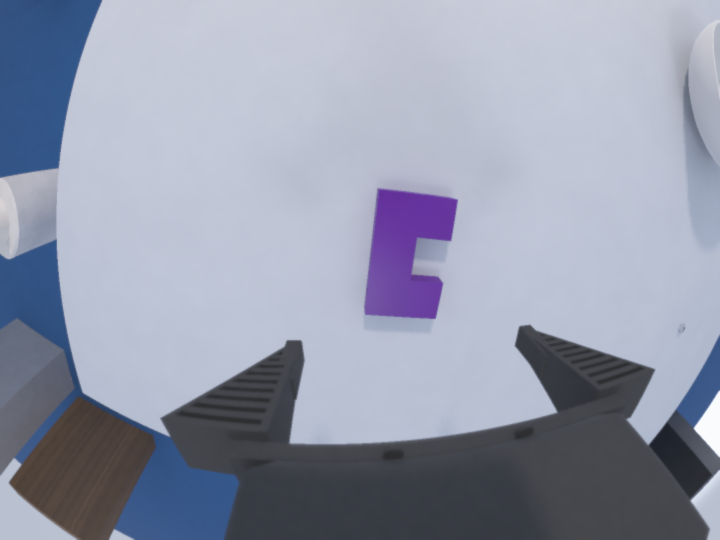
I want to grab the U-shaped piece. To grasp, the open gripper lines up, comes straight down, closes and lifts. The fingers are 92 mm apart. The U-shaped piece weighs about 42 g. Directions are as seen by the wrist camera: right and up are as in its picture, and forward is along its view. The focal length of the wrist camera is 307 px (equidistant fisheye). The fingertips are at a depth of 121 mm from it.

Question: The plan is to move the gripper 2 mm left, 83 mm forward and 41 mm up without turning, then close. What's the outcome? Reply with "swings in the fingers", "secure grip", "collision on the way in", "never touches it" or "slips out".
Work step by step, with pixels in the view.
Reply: Open fingertips: (323, 256) and (457, 252)
Their height above the table: 4 mm
Way in: clear.
The fingers overlap it by 9 mm from their tips.
Width at the pads: 28 mm
Once gripped, the pads press on it about 5° from head-on.
Weight: about 42 g
Center of mass: (405, 256), 10 mm horizontally from the middle of where it's gripped
The pads can hold that.
Answer: secure grip
